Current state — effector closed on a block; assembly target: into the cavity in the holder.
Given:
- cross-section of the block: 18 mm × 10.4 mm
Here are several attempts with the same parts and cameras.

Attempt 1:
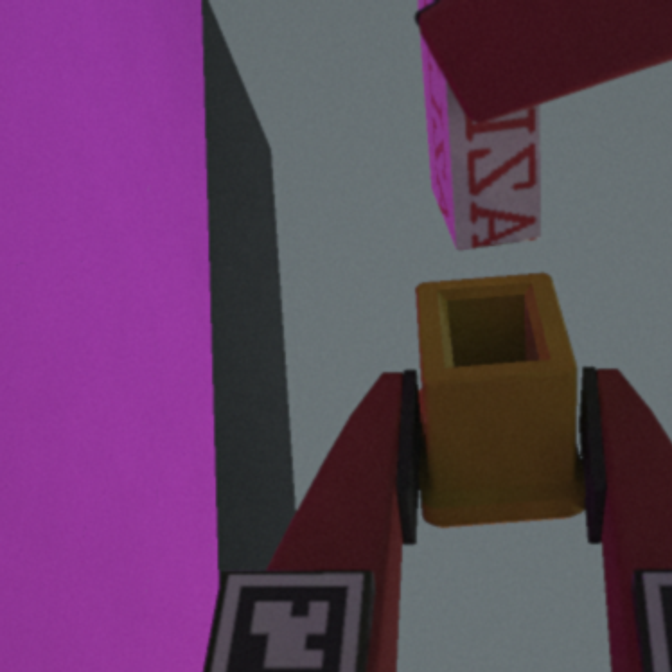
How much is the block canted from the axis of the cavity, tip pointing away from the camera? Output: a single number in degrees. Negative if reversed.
1
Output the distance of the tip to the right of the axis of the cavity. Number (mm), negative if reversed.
-0.3
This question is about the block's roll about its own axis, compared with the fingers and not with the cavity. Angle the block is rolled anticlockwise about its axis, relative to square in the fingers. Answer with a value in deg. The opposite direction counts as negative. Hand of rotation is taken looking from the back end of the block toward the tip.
6
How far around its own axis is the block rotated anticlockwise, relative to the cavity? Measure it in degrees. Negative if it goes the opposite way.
7
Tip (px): (483, 215)
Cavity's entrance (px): (490, 322)
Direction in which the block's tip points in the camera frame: [0.08, 0.80, 0.60]

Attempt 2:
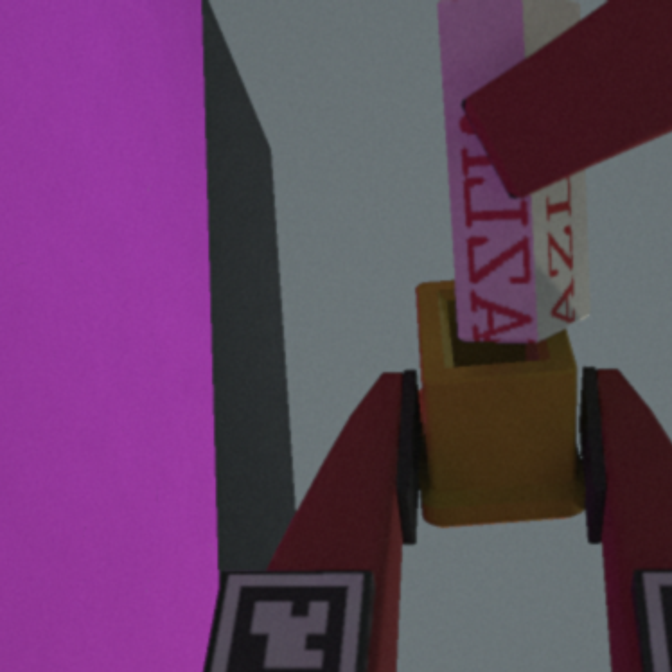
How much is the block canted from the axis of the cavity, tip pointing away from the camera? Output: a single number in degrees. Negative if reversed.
-21
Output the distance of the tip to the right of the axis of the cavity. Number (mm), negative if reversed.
4.7
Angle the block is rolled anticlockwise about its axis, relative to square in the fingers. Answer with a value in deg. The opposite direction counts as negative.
-29
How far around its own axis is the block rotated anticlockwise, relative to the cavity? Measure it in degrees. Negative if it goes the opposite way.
-29
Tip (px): (527, 329)
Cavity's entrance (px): (490, 322)
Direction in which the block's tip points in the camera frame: [0.07, 0.96, 0.25]

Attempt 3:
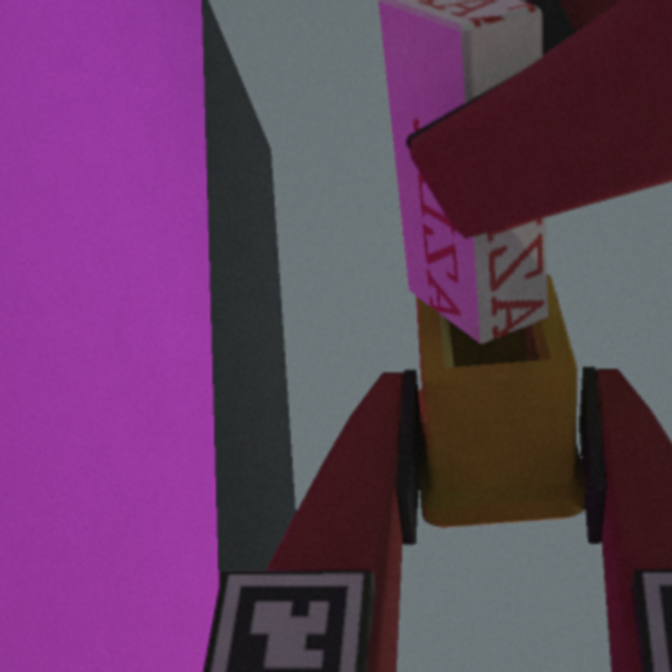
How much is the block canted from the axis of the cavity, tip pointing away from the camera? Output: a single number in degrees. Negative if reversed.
0
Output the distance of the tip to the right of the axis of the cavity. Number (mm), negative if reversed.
-1.8
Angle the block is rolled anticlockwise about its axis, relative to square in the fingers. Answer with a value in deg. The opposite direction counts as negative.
29
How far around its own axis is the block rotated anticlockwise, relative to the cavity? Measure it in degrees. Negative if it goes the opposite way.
29
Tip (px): (476, 306)
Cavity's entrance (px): (490, 322)
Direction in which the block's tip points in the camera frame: [0.09, 0.81, 0.58]

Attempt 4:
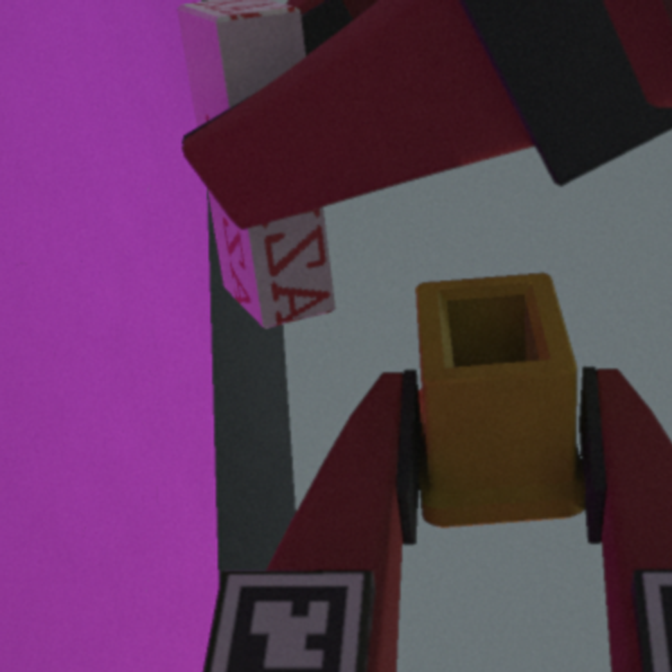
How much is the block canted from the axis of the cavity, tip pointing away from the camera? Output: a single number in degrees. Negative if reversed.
-7
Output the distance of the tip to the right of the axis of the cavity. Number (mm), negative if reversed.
-28.8
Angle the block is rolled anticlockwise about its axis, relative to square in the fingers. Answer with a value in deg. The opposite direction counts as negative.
24
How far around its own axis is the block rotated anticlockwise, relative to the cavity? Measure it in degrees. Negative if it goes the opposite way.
24
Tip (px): (278, 301)
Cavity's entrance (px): (490, 322)
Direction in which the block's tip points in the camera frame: [0.07, 0.88, 0.48]

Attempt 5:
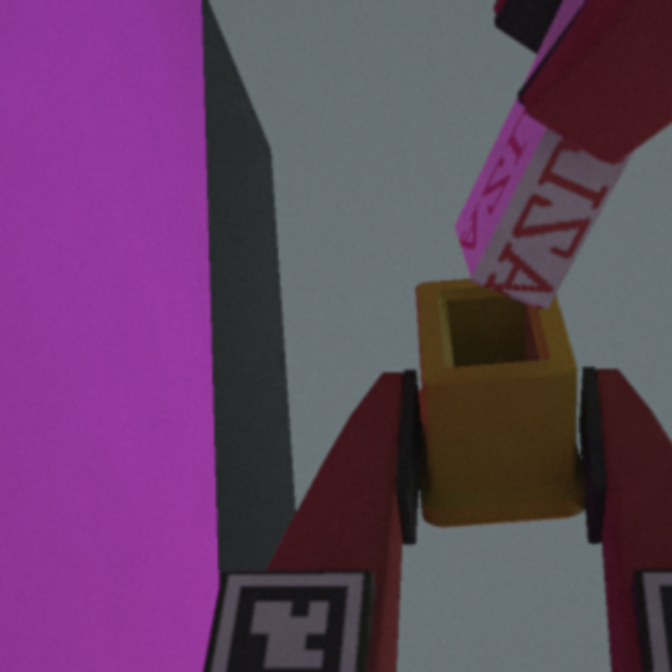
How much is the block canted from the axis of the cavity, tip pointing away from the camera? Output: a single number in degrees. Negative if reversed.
-9
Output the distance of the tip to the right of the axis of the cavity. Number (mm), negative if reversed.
1.1
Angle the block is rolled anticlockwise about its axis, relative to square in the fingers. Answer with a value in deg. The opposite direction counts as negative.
-3
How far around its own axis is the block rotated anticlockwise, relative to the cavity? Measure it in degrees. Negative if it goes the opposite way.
2
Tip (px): (497, 269)
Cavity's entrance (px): (490, 322)
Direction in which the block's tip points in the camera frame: [-0.41, 0.80, 0.43]

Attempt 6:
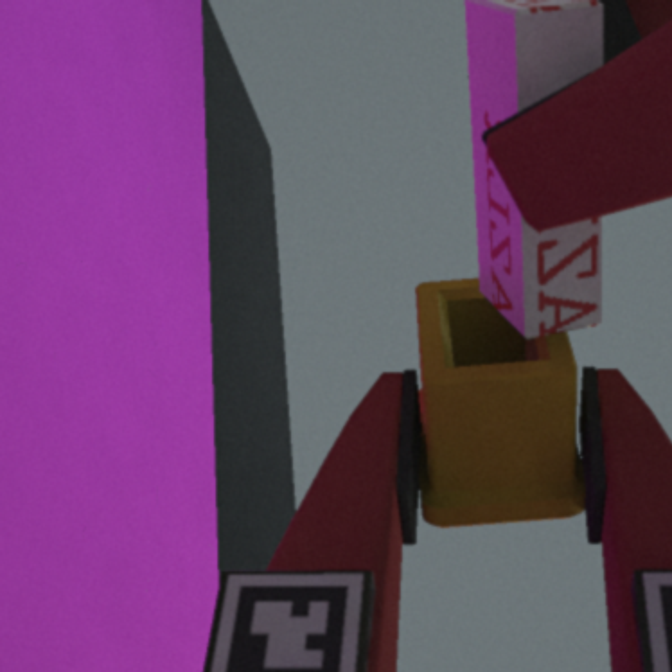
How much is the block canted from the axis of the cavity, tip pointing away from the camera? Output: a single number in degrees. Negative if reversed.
-7
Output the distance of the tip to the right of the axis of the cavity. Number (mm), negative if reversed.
6.4
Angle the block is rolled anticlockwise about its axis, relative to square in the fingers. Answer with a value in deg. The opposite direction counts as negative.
14
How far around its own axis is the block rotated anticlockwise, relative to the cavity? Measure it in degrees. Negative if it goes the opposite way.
14
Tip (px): (538, 309)
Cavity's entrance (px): (490, 322)
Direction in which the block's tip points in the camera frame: [0.07, 0.88, 0.47]

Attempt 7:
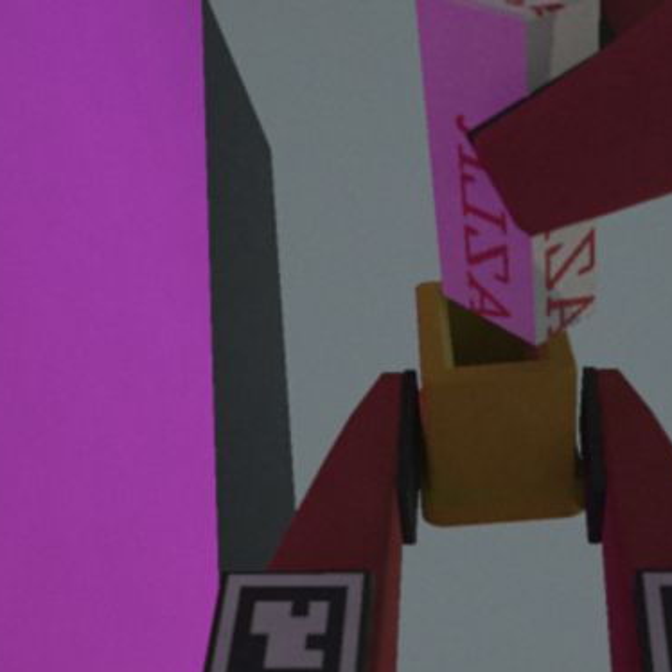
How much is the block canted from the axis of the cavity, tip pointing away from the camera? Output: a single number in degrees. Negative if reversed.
2
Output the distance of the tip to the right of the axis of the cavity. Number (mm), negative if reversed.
3.7
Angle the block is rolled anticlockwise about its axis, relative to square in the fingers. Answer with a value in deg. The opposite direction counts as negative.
28
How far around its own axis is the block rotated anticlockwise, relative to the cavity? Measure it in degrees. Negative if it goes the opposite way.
36
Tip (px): (518, 306)
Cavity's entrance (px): (490, 322)
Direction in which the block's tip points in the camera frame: [0.09, 0.79, 0.60]

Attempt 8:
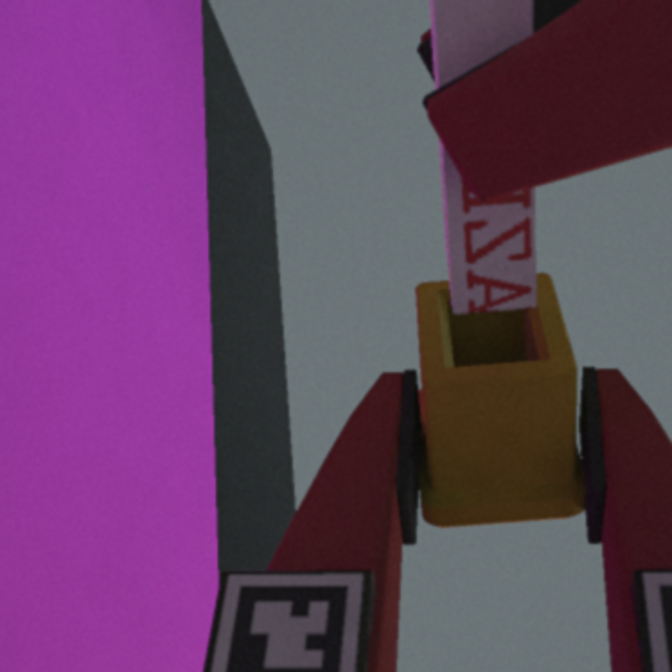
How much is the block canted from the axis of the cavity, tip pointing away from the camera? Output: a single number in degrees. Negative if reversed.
0
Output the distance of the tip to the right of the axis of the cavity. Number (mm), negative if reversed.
0.0
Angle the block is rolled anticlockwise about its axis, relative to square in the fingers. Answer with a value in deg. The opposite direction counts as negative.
0
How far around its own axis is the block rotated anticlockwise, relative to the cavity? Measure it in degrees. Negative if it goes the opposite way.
0
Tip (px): (488, 279)
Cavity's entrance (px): (490, 322)
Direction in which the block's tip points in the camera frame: [0.07, 0.81, 0.58]
